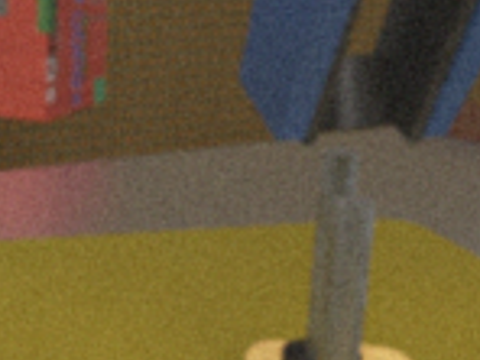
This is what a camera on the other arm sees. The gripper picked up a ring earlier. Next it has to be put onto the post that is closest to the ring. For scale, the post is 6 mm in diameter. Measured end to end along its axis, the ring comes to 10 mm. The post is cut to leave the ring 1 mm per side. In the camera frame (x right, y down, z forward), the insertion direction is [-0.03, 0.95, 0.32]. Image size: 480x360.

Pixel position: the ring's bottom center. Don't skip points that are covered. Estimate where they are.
x=341, y=130
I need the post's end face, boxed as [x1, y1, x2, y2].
[332, 195, 376, 206]
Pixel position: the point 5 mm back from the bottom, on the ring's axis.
x=339, y=95
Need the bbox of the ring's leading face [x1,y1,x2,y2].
[291, 125, 393, 135]
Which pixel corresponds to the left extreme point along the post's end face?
x=332, y=199
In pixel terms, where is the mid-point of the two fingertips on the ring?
x=338, y=114
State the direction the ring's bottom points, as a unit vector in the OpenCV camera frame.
[0.09, 0.99, 0.09]
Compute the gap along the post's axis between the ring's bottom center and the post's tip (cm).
0.91 cm
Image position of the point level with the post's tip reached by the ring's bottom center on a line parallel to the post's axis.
x=336, y=193
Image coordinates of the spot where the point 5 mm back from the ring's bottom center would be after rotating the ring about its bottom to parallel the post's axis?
x=344, y=95
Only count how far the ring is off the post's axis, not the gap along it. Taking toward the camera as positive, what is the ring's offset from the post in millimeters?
-3.6 mm
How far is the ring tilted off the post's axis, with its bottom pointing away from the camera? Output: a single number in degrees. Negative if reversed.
-12
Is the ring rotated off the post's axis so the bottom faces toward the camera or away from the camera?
Toward
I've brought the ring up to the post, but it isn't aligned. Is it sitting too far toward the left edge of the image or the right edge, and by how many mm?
The left edge, 2.6 mm
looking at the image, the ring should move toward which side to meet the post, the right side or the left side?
the right side
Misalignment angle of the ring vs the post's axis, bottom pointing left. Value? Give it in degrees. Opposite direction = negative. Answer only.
-9
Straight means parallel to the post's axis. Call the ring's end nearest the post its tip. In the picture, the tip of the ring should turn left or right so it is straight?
left
